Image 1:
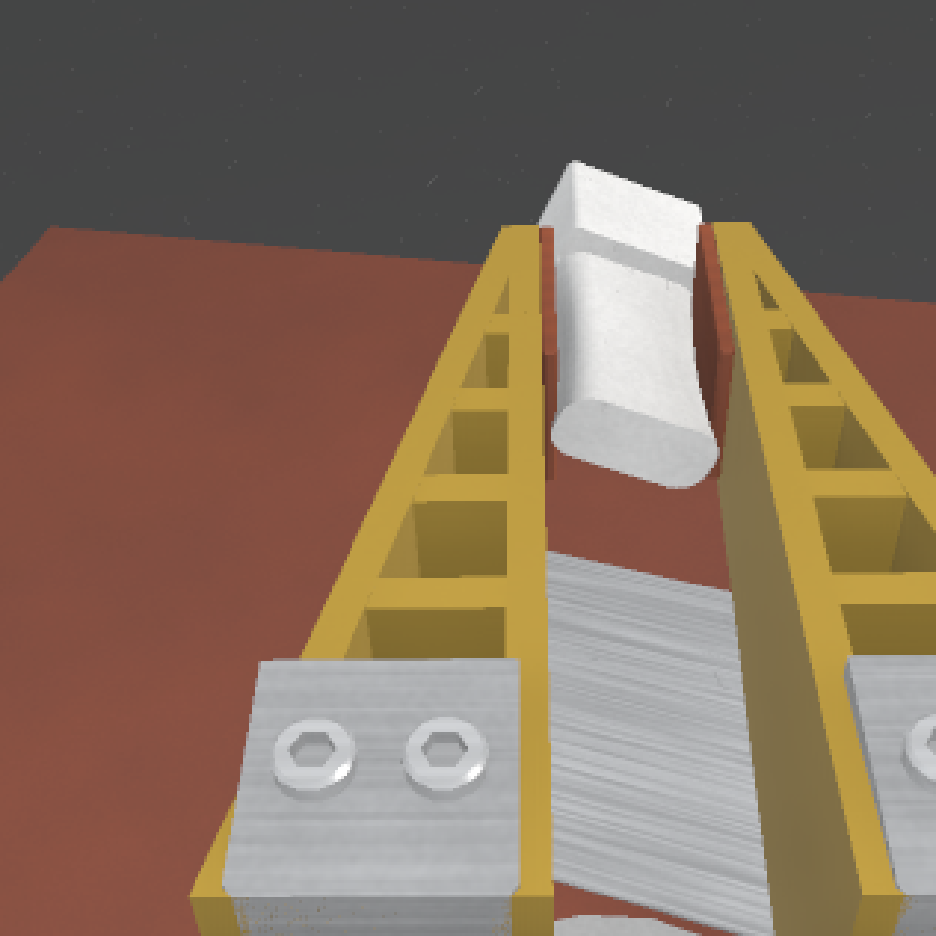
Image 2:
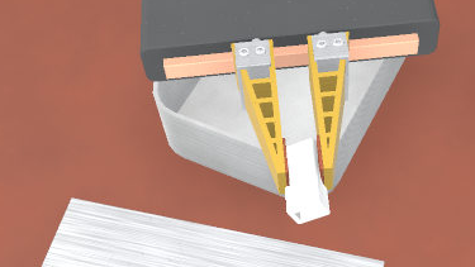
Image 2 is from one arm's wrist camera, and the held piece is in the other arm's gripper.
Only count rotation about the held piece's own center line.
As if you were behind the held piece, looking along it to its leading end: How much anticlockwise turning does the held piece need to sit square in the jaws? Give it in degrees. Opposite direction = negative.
24

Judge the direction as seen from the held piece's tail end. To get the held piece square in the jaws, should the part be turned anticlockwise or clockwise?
Anticlockwise
